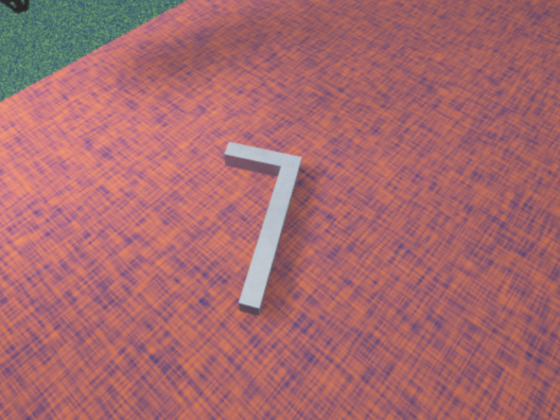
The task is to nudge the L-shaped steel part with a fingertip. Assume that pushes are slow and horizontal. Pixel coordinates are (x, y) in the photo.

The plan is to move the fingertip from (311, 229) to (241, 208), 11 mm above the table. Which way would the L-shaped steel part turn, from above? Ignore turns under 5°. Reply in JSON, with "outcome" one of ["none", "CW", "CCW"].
{"outcome": "CW"}
